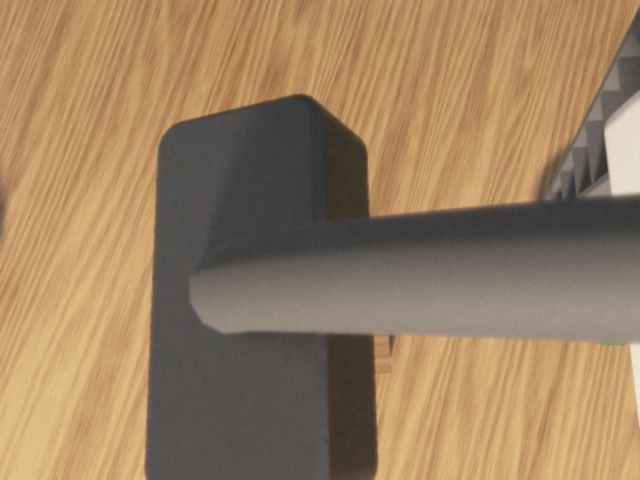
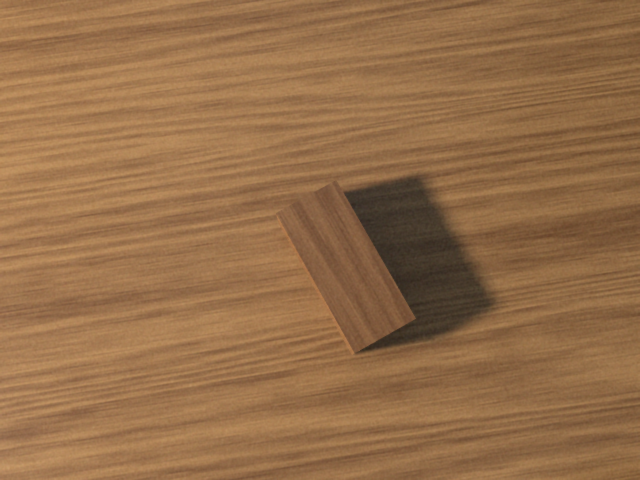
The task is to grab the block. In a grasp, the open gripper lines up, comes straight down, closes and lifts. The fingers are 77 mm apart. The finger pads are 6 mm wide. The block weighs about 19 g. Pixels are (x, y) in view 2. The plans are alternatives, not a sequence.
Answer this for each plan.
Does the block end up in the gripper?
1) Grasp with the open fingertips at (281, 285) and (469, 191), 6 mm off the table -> Yes.
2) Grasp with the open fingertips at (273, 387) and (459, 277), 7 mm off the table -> Yes.
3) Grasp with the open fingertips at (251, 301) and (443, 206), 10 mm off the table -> Yes.
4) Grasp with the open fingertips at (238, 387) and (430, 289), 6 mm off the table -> Yes.
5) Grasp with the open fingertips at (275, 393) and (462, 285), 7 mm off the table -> Yes.
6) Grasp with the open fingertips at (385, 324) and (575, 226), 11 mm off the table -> No.
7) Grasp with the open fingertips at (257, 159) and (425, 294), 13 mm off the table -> No.
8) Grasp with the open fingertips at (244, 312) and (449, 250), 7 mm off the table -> Yes.
